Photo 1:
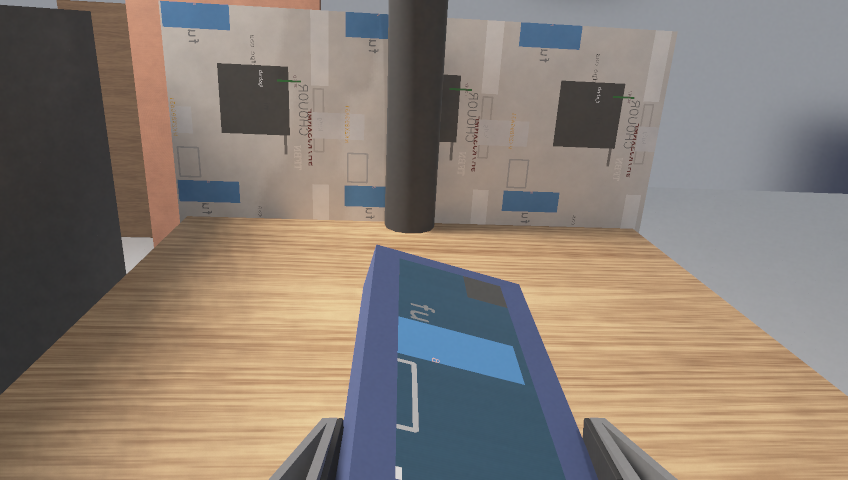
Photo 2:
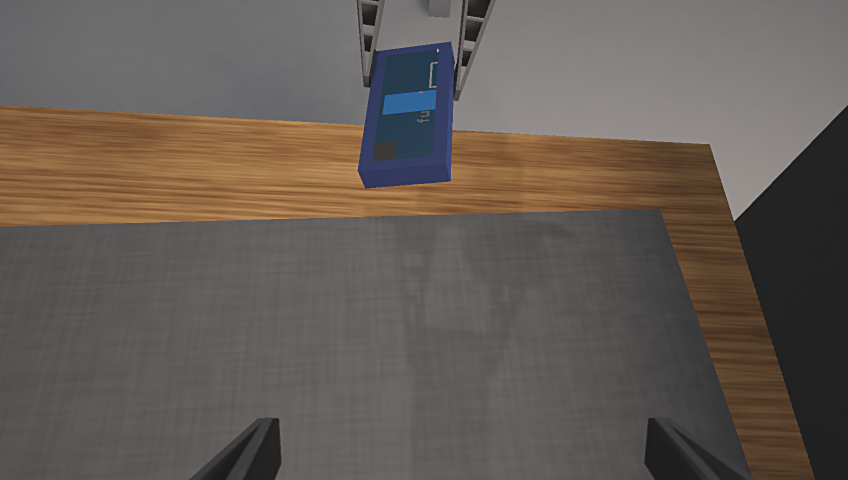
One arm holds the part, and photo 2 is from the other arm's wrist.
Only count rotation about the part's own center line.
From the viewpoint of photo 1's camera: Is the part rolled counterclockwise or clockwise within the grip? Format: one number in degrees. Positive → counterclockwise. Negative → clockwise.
-18
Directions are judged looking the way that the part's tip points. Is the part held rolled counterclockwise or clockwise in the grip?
Clockwise
